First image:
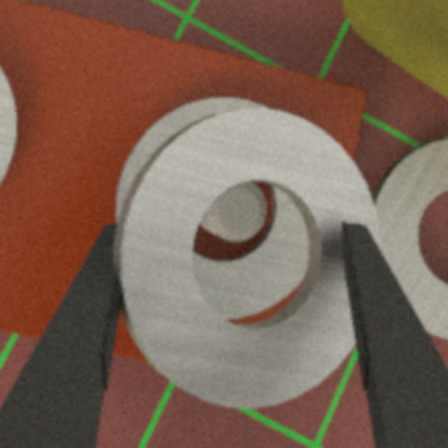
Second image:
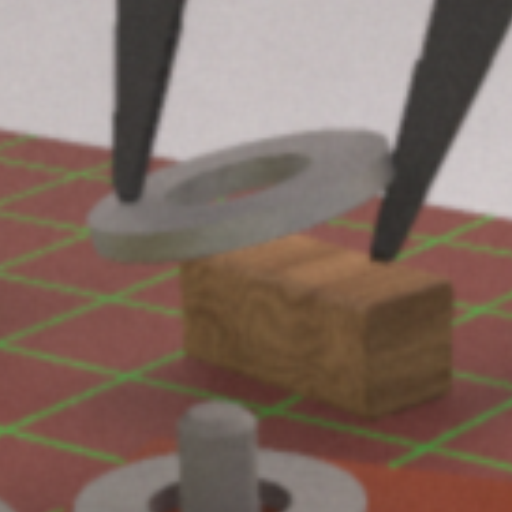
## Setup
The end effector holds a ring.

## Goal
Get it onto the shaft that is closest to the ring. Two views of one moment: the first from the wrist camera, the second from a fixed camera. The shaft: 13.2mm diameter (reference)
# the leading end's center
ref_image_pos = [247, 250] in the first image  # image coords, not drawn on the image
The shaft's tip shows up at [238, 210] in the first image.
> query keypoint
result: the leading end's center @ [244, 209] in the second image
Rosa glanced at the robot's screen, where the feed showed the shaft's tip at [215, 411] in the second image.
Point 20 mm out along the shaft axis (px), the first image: [259, 216]
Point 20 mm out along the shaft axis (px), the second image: [210, 291]
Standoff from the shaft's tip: 3.2 cm
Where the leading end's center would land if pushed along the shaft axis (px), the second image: [251, 402]
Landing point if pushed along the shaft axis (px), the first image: [215, 234]
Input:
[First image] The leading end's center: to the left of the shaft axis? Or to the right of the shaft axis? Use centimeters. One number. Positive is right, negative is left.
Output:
-0.5
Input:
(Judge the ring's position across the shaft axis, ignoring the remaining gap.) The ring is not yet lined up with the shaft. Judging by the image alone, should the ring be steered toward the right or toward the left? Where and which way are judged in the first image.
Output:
Toward the right
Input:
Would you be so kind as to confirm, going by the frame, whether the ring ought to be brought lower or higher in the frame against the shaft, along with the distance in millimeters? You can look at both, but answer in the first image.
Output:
Higher, 5 mm
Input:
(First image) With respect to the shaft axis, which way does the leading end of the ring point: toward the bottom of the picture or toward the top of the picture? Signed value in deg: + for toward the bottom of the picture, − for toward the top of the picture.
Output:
+0.2
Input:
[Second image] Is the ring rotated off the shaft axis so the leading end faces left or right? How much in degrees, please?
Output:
Right, 11.8°
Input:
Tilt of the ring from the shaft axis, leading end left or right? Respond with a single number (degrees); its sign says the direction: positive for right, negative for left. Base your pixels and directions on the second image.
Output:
+11.8
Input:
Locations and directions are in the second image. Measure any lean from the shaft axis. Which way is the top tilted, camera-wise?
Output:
Away from the camera.
